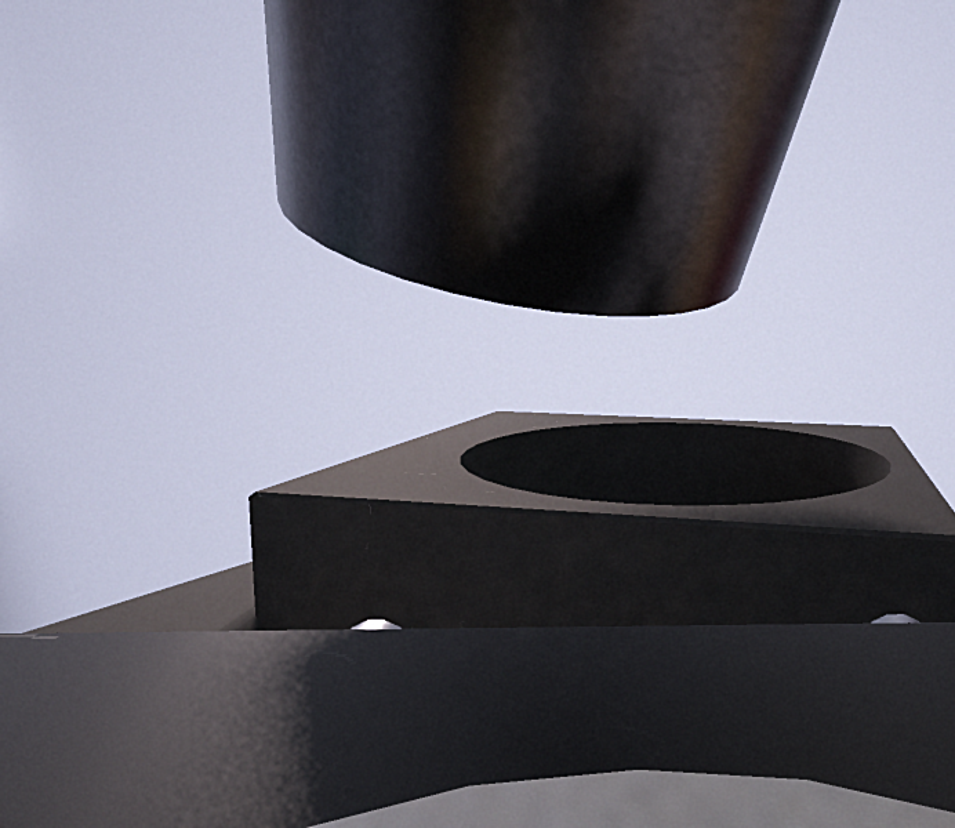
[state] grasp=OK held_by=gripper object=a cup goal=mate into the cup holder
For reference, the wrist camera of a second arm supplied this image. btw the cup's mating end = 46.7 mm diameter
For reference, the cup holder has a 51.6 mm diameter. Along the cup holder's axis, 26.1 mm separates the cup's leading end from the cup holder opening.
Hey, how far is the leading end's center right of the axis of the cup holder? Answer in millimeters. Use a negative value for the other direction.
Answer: -17.0

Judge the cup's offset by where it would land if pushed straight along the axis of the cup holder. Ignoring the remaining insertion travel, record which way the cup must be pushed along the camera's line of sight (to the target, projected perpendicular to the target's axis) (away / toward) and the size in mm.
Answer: Away, 10.1 mm

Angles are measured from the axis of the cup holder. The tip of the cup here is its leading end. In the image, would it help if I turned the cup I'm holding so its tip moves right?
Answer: Yes

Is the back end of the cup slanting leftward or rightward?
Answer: It slants rightward.

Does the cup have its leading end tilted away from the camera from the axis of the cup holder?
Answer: yes

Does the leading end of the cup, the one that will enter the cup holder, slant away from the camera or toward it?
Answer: away
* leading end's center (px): (525, 225)
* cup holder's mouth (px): (674, 453)
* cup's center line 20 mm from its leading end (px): (556, 16)
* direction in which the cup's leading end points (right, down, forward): [-0.22, 0.86, 0.45]
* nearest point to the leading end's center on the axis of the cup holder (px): (678, 237)
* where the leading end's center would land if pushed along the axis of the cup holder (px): (527, 470)
